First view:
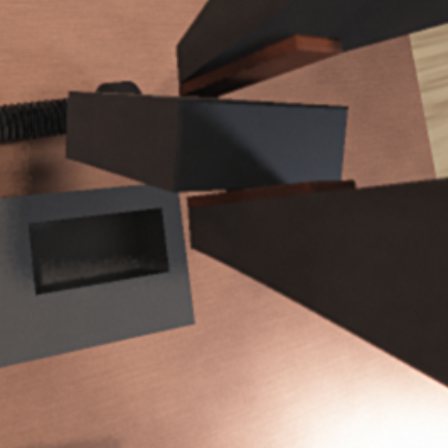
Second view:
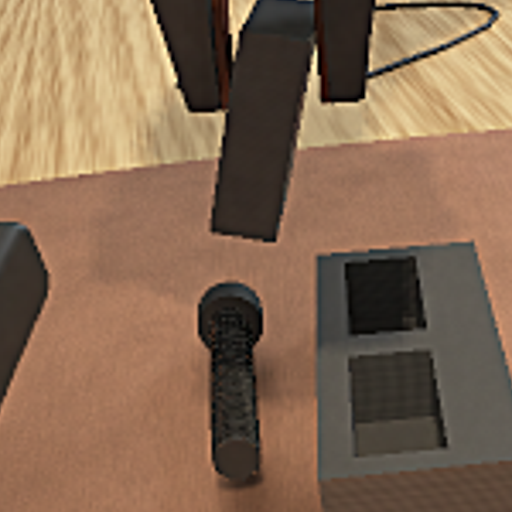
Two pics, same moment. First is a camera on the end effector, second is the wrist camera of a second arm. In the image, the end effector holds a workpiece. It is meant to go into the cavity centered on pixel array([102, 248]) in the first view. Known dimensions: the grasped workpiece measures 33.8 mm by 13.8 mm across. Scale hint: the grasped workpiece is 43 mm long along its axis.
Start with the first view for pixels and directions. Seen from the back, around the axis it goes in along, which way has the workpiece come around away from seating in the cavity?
Clockwise
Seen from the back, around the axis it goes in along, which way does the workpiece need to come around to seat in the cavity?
Counterclockwise
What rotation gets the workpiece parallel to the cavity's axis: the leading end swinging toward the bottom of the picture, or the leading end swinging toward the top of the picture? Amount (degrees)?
Down, 14 degrees
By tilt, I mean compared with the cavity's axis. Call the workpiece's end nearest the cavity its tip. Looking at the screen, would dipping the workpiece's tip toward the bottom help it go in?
Yes
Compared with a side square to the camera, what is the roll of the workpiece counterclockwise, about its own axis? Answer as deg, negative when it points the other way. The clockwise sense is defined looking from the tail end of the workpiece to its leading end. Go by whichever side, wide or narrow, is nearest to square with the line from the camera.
7
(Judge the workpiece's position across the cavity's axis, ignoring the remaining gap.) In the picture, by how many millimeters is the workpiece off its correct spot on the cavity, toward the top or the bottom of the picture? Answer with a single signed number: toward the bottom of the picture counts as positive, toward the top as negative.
-27 mm
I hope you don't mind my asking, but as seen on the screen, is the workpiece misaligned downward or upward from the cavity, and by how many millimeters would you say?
Upward, 27 mm
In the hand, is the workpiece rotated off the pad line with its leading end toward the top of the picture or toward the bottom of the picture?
Up
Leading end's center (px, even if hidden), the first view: (137, 125)
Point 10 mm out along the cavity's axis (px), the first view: (120, 249)
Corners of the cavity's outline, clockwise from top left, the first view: (28, 223), (162, 207), (169, 272), (35, 295)
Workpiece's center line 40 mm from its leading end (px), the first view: (258, 145)
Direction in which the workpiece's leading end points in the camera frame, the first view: [-0.44, -0.13, 0.89]
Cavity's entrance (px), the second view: (383, 293)
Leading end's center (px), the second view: (251, 207)
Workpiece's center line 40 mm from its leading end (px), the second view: (282, 26)
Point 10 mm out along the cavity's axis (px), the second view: (380, 252)
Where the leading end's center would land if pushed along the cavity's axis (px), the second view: (263, 302)
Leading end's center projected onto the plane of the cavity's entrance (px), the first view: (94, 141)
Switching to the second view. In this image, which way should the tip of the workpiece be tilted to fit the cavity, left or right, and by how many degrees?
Right, 14 degrees
